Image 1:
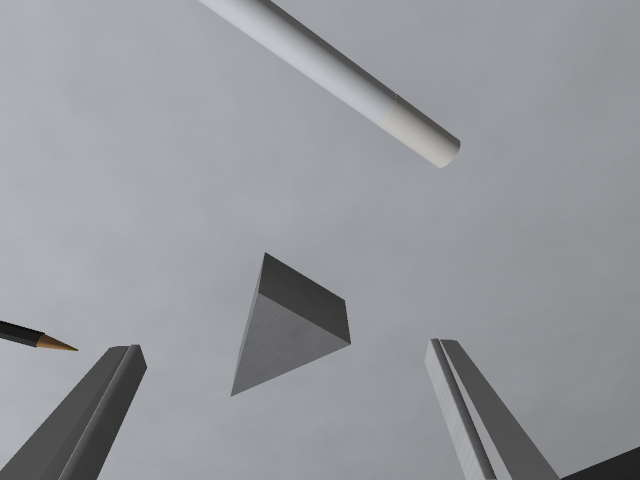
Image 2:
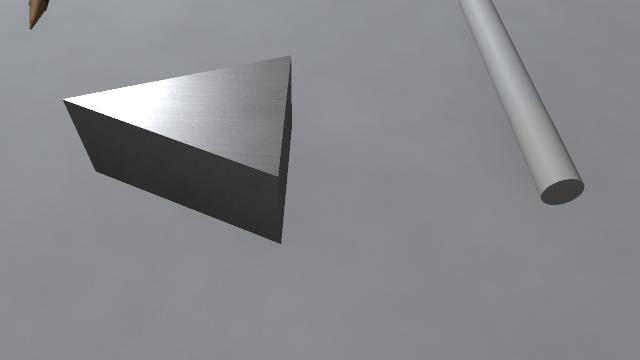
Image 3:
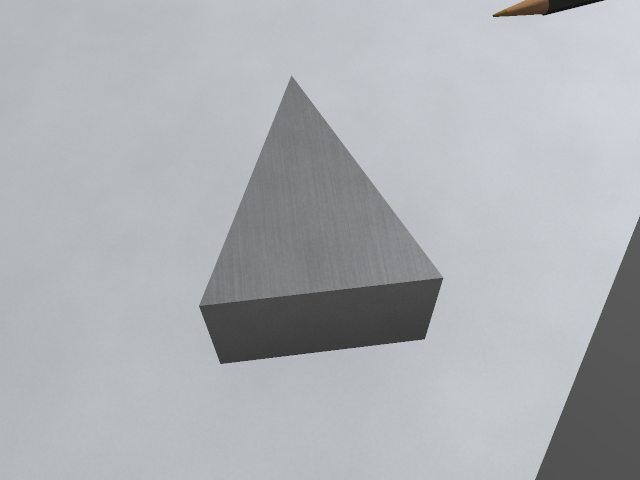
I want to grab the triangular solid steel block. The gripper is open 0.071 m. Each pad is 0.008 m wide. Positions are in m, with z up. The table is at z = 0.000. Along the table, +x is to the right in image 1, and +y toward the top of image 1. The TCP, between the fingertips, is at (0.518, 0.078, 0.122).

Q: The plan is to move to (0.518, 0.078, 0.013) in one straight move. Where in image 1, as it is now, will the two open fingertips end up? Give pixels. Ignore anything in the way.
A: (224, 186) and (366, 185)

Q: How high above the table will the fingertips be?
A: 0.013 m

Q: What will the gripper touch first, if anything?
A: Nothing
